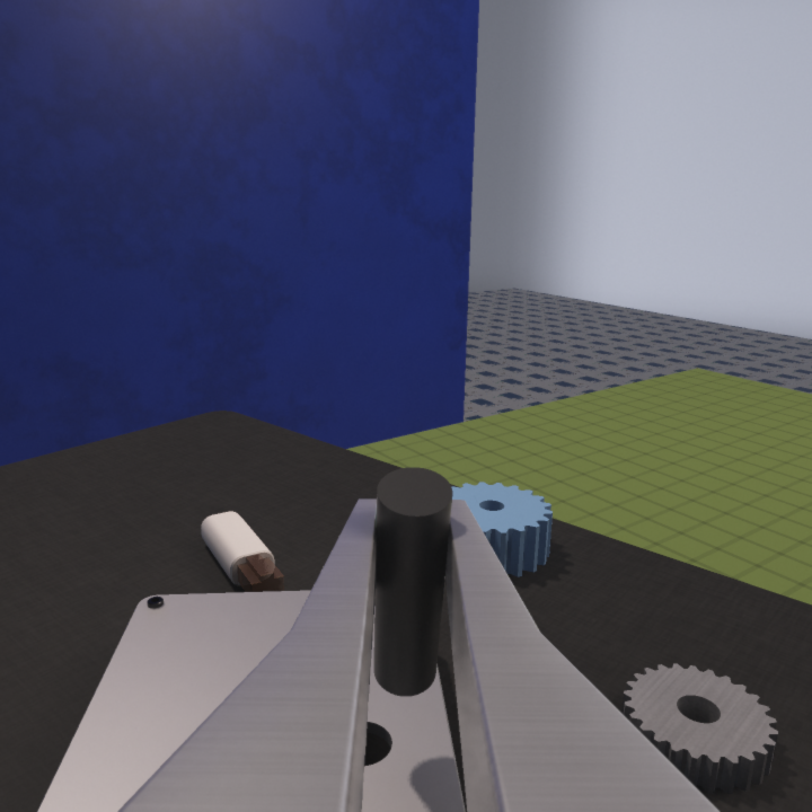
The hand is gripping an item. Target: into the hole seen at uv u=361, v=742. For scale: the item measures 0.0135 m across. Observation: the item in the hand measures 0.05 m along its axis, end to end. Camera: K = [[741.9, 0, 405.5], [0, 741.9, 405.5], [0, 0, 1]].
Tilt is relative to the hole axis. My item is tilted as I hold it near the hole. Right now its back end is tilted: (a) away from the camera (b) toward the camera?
b

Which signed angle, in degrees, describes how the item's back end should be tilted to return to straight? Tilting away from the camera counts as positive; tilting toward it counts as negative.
+17°

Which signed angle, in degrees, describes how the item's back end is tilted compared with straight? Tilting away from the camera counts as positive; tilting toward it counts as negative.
-17°

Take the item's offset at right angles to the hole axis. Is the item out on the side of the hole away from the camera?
No

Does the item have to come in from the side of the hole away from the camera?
No

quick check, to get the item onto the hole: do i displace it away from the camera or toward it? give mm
away from the camera, 0.8 mm

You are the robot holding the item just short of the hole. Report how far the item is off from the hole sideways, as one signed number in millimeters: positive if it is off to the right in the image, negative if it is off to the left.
+9.5 mm

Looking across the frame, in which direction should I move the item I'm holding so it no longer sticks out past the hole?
To the left.
